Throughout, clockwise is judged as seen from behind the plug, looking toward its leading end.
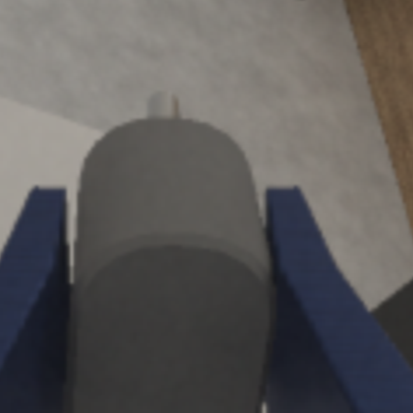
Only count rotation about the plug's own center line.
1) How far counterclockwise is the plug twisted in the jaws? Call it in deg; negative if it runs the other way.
-5
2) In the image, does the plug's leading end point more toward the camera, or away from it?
Away
